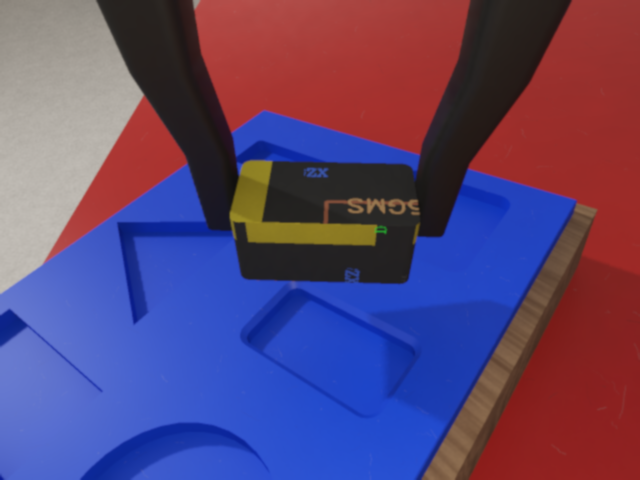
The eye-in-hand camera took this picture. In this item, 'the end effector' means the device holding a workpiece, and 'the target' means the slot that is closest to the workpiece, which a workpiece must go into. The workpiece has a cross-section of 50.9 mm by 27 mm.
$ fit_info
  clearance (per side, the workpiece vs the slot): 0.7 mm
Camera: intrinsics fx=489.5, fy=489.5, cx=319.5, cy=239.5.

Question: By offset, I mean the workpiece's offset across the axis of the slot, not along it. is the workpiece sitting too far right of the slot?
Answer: yes
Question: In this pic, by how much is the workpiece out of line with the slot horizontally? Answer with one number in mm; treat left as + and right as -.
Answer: -4.5 mm
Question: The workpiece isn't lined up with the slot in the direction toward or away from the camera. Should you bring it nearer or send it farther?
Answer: Nearer
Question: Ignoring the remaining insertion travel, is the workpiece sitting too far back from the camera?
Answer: Yes.
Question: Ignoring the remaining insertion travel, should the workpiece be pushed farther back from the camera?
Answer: No.
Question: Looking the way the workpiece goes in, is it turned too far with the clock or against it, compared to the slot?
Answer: Against it
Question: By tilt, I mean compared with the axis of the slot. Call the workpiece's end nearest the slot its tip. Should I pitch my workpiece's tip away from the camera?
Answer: No.
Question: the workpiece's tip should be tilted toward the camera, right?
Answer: yes
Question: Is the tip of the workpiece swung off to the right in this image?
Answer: No.
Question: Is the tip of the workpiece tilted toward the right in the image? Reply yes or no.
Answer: no
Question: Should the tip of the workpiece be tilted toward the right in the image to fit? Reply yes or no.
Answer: yes
